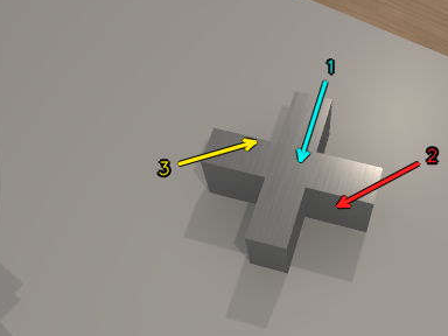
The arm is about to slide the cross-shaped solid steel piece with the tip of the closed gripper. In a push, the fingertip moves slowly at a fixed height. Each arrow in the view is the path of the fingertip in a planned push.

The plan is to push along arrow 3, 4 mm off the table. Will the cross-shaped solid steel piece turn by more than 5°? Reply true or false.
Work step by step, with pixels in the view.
The push goes from (179, 163) to (254, 142).
In the view, it goes mostly right.
The center of mass is at (291, 181). Projected to the push's height, it's at (291, 192).
The push's line passes above the center of mass.
Pushing right, above the center of mass, turns it clockwise.
Answer: true
